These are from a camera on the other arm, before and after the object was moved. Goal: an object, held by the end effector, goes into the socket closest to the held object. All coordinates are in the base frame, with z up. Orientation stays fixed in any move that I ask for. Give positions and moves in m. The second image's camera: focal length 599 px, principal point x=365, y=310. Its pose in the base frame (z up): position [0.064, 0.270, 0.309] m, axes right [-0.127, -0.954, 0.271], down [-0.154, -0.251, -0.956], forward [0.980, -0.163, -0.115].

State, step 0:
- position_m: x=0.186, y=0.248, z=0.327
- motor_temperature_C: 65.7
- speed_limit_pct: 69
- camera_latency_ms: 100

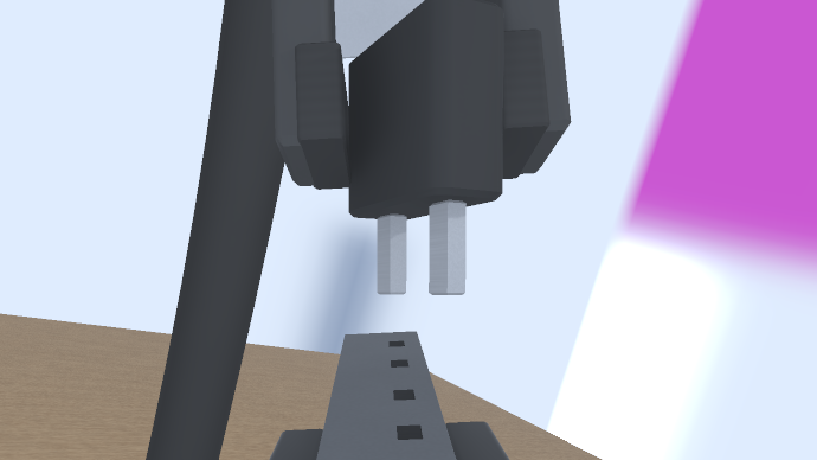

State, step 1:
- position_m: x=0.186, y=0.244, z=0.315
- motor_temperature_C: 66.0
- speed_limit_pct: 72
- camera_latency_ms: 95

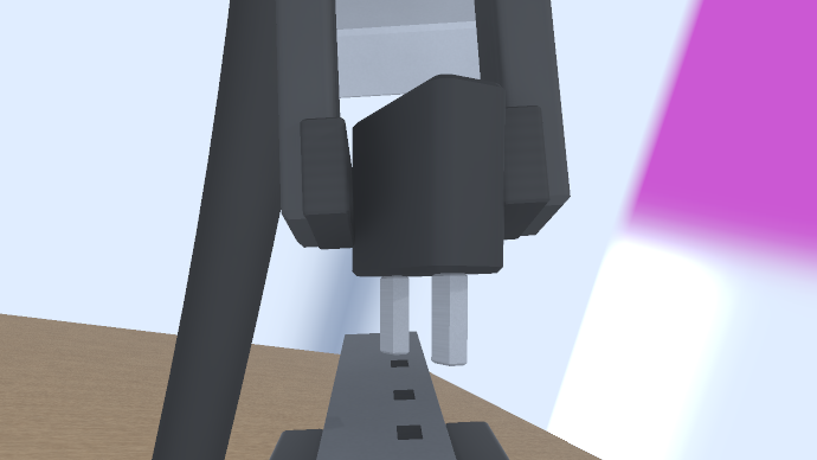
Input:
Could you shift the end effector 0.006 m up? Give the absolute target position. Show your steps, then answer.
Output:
Now at x=0.186, y=0.244, z=0.315
Move by x=0.000, y=0.000, z=0.006
x: 0.186 + 0.000 = 0.186
y: 0.244 + 0.000 = 0.244
z: 0.315 + 0.006 = 0.321
Final answer: x=0.186, y=0.244, z=0.321
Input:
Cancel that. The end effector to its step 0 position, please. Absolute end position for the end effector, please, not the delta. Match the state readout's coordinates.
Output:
x=0.186, y=0.248, z=0.327
